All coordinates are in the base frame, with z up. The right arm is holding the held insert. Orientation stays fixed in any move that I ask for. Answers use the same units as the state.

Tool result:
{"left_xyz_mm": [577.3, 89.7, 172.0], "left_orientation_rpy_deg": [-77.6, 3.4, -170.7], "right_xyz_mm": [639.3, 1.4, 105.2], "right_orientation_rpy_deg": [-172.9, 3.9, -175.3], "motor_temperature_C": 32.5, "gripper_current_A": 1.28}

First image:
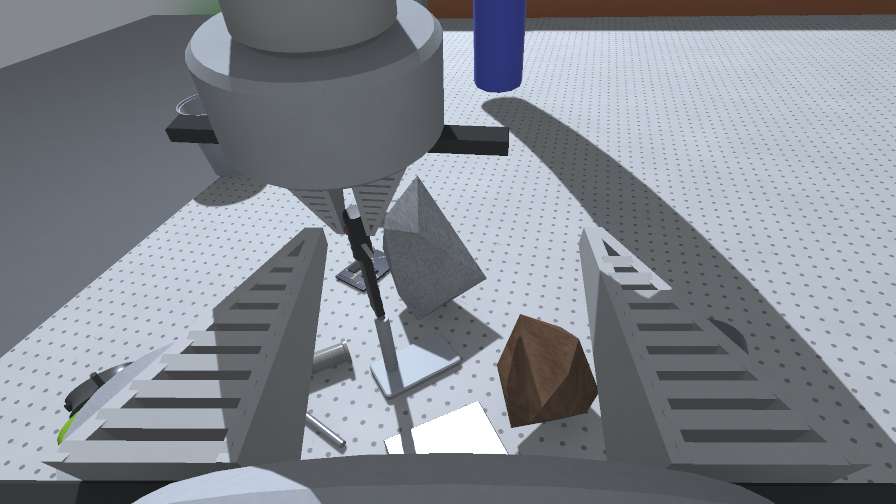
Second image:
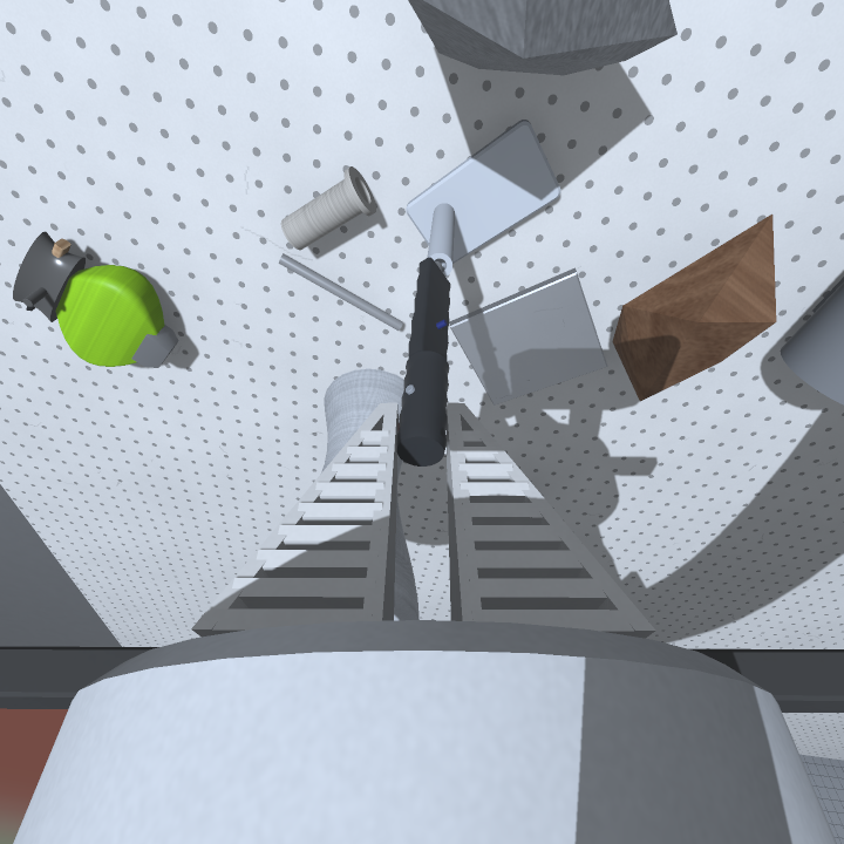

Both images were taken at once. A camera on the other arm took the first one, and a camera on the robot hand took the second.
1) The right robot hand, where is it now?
[639.3, 1.4, 105.2]
